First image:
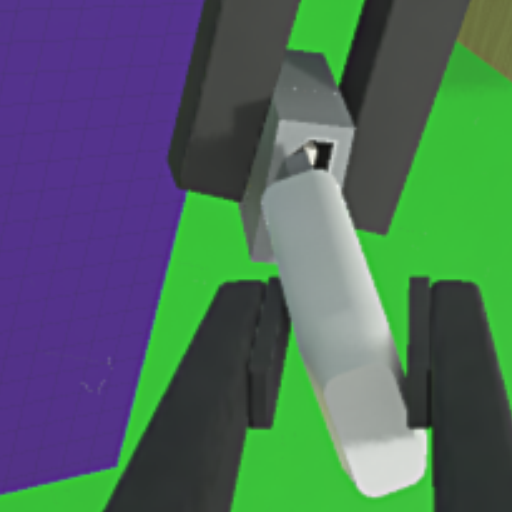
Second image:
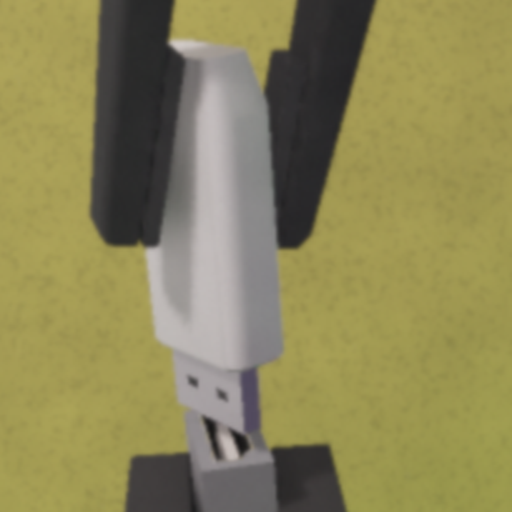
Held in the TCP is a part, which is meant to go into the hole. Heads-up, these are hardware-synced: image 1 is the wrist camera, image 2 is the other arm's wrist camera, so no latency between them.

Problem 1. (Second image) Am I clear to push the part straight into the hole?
No. Turn the part 29° clockwise, as seen from its rear end. Then guide it straight in.

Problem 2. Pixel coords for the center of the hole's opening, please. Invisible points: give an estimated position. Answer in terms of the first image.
(302, 195)

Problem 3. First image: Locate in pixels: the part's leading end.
(306, 207)

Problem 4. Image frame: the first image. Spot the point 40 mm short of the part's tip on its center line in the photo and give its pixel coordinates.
(365, 399)

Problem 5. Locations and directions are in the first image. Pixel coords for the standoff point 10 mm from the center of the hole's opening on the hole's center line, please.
(314, 235)

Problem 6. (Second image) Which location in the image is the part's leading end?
(224, 413)

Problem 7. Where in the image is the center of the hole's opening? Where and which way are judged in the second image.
(226, 435)

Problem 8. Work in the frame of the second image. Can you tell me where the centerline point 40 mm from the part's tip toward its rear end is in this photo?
(196, 95)

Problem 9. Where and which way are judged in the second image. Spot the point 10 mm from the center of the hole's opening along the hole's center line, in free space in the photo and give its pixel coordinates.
(220, 362)

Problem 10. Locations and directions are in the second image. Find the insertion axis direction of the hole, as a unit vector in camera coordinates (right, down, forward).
[0.09, 0.90, 0.43]

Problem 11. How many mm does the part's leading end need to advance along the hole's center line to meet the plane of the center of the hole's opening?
3.0 mm

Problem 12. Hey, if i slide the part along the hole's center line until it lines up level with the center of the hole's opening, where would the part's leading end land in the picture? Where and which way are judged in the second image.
(226, 435)

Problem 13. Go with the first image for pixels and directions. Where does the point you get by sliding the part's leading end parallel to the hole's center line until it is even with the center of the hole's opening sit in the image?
(302, 195)
